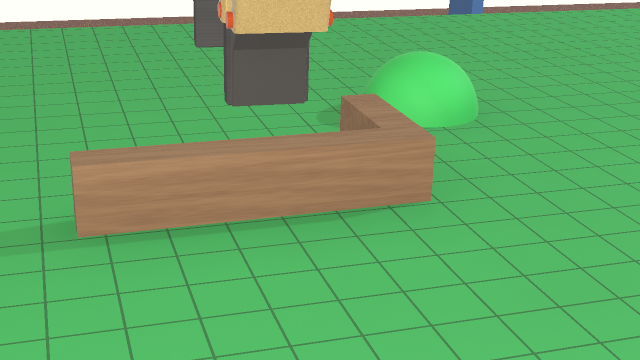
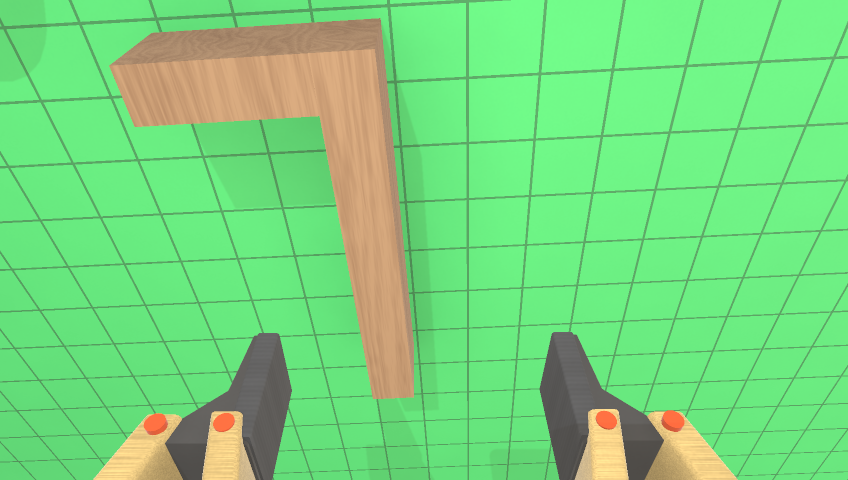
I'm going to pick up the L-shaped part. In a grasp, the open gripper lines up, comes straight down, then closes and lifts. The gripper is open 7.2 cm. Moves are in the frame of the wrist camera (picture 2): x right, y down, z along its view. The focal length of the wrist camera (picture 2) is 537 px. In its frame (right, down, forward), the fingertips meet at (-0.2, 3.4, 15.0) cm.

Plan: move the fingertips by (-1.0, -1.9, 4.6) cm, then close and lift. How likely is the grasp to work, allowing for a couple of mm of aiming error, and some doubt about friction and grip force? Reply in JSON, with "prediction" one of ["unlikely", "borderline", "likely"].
{"prediction": "likely"}
